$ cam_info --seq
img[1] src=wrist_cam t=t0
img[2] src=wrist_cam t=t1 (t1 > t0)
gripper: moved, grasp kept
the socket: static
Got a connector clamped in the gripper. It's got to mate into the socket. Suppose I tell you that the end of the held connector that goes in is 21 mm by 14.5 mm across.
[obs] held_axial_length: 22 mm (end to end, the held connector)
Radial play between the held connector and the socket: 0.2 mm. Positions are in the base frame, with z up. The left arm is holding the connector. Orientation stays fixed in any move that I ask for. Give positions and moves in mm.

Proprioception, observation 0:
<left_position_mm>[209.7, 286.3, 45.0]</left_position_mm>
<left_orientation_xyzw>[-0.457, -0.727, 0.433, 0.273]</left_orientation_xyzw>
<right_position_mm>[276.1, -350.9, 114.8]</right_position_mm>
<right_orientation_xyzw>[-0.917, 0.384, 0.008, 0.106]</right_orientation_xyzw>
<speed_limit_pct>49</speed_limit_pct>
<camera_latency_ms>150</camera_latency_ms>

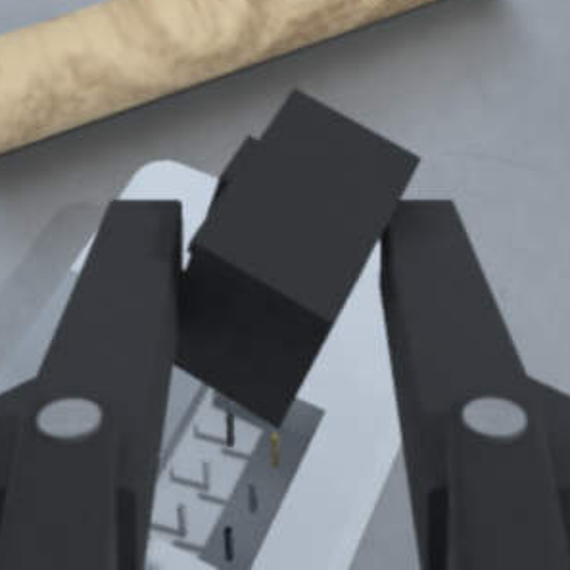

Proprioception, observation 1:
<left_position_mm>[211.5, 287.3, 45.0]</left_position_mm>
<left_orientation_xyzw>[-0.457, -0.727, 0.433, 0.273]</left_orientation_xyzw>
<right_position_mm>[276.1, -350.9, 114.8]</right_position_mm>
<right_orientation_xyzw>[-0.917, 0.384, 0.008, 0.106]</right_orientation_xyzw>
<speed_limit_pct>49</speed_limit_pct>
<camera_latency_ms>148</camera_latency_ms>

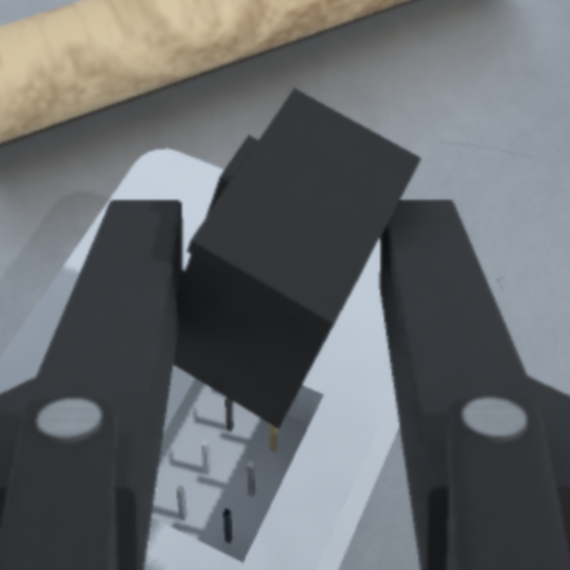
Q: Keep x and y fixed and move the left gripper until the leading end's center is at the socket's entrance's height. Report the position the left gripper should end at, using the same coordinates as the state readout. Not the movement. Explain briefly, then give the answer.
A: Now at [211.5, 287.3, 45.0]
Move by [0.0, 0.0, -21.1]
x: 211.5 + 0.0 = 211.5
y: 287.3 + 0.0 = 287.3
z: 45.0 - 21.1 = 23.9
Answer: [211.5, 287.3, 23.9]
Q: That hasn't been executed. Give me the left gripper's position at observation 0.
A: [209.7, 286.3, 45.0]
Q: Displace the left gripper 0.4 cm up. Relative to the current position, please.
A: [0.0, 0.0, 4.0]
